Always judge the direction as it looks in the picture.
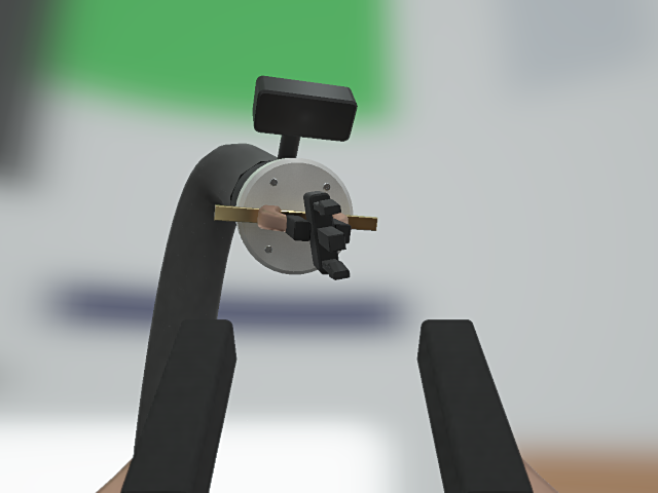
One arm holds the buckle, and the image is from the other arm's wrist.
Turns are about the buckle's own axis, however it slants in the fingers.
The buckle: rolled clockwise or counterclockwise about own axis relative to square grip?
Counterclockwise

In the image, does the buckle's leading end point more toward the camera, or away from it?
Toward
